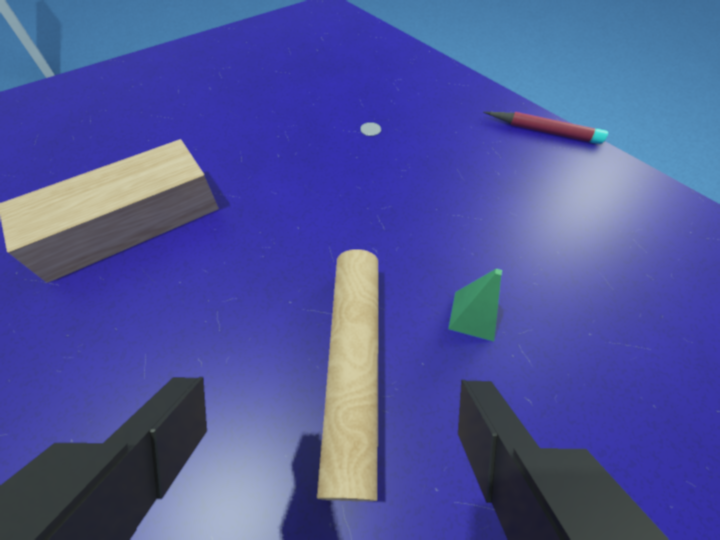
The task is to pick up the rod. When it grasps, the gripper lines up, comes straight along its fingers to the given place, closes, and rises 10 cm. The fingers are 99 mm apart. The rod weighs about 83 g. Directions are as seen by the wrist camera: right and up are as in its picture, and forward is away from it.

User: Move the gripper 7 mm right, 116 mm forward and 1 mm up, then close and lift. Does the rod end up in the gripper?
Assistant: Yes.
